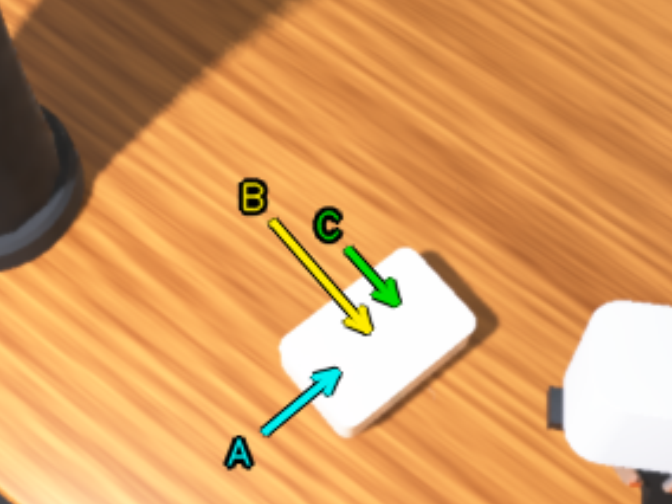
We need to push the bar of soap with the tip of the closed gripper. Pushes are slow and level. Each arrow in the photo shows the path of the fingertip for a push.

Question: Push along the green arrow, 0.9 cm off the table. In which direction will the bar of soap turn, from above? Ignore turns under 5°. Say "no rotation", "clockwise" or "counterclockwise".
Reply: clockwise
